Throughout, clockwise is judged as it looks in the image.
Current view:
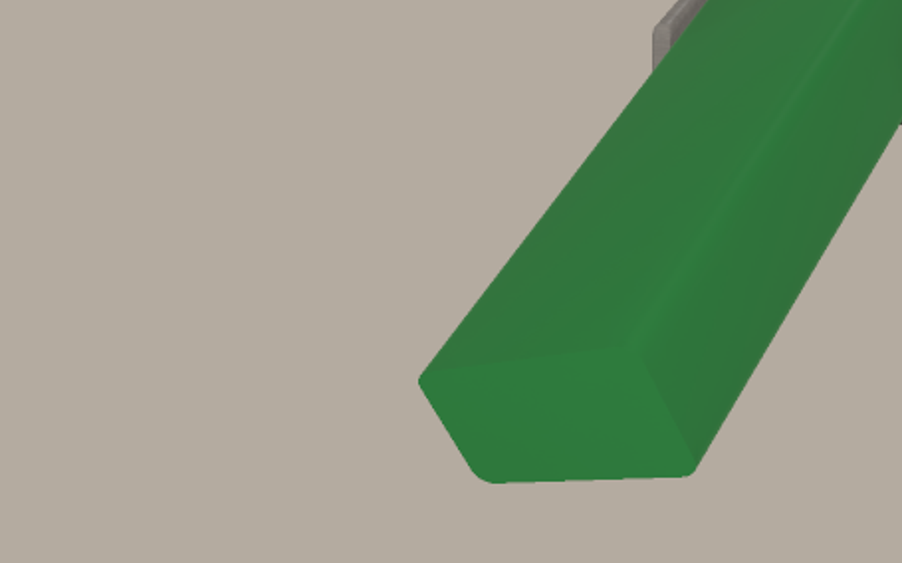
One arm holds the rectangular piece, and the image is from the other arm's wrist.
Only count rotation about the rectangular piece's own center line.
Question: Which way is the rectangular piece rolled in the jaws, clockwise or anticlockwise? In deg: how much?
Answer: Anticlockwise, 24°
